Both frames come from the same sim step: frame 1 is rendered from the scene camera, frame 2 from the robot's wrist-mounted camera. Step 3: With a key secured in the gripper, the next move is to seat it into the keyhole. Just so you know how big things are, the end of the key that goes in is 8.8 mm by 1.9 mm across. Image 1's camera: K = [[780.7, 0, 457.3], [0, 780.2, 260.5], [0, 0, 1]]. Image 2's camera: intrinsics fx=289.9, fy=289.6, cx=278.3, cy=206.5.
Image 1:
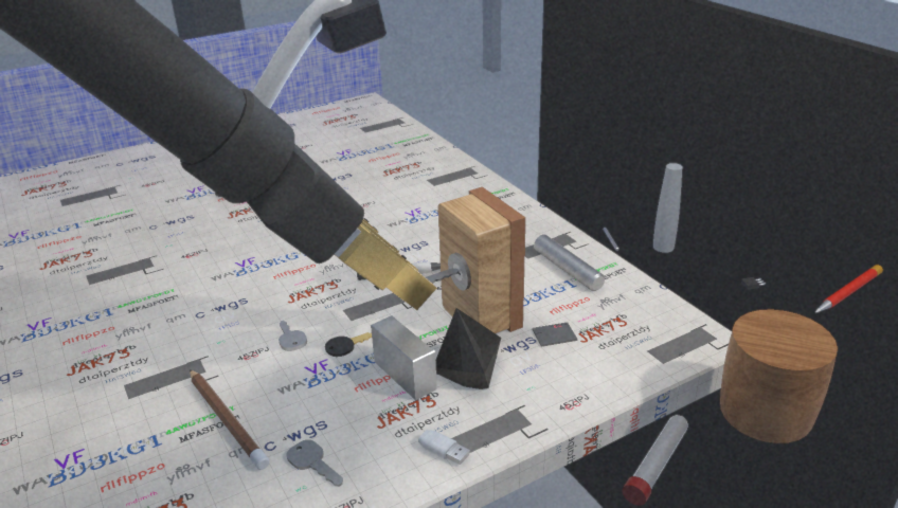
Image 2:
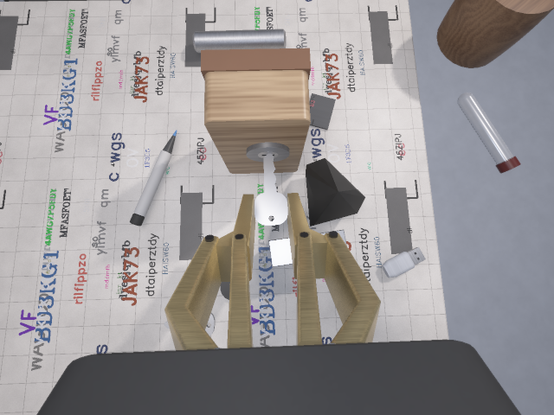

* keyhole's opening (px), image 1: (457, 272)
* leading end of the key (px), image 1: (458, 270)
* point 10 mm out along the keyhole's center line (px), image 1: (447, 275)
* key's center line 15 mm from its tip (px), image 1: (442, 275)
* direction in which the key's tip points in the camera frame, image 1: [0.86, -0.29, 0.42]
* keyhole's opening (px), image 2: (268, 155)
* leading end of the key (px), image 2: (269, 154)
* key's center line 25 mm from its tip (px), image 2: (270, 188)
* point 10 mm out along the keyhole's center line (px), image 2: (268, 168)
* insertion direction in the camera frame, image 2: [-0.03, -0.99, 0.17]
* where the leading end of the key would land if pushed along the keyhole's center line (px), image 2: (269, 153)
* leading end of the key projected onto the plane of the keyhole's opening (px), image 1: (458, 270)

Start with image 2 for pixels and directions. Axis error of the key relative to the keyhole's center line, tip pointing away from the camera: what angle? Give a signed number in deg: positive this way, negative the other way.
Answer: 0.0

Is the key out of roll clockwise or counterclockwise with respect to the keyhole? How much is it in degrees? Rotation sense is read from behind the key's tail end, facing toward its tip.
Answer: Unclear from this view: probably between 4.0° clockwise and 25.0° counterclockwise. I'd look again from closer, or from another side.

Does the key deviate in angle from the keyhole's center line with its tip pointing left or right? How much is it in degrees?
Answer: 0.0°

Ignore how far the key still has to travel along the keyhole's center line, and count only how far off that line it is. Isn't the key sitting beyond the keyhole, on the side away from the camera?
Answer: No

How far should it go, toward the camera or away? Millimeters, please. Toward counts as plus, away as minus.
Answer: -2.5 mm

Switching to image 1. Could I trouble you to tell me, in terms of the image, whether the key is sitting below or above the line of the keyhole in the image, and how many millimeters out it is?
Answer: Above, 1.3 mm
